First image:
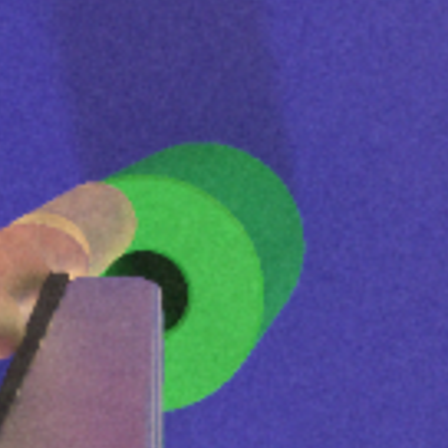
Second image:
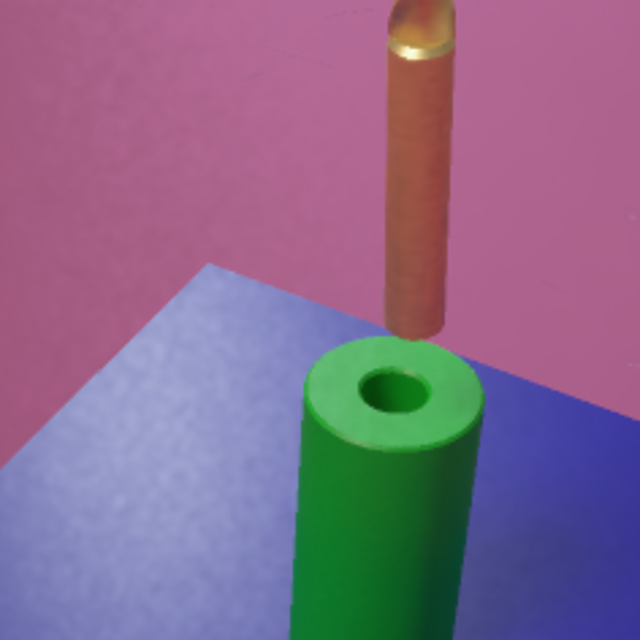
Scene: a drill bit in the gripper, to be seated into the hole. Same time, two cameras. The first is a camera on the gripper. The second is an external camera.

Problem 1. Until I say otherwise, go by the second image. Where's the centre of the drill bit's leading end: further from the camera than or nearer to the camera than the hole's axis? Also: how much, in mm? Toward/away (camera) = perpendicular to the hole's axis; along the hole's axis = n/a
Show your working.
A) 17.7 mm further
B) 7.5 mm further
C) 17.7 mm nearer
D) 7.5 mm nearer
Leading end at [414, 326], hole at [394, 390]
Gap along the axis ≈ 14.3 mm
Pushed straight in, it lands at [403, 434]
Its miss has a component of 43.8 px nearer to the camera
Scale that way ≈ 5.85 px/mm
Offset = 43.8 / 5.85 = 7.5 mm
Answer: D
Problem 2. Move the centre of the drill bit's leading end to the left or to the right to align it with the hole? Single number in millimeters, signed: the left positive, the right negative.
1.4
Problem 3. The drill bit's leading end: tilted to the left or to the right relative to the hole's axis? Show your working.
Leading end at [414, 326]
30 mm back along its center line: [420, 63]
If it were straight, that would be at [441, 60]
The difference has a component of 20.6 px to the left
At about 10.85 px/mm, that's 20.6 / 10.85 = 1.9 mm
Its tail end leans asin(1.9 / 30) = 4° that way, so its leading end points to the right
Answer: right
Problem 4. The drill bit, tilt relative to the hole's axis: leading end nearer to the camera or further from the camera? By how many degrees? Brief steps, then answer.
If it were straight, the drill bit would be seen about 53° from end-on
It's seen about 52° from end-on
Its tail end leans 53 - 52 = 1° nearer to the camera, so its leading end points further from the camera
Answer: further, 1°
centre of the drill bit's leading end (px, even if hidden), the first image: [96, 222]
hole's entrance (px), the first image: [143, 294]
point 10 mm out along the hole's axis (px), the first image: [123, 311]
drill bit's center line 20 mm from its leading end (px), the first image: [65, 244]
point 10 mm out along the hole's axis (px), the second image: [402, 315]
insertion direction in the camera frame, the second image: [-0.03, 0.66, 0.75]
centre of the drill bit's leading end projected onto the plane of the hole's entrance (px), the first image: [125, 204]
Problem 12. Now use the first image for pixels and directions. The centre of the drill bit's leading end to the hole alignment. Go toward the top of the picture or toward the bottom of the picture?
down
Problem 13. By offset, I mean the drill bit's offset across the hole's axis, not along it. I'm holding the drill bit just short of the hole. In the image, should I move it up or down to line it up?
down
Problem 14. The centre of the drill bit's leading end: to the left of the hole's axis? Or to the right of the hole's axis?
left
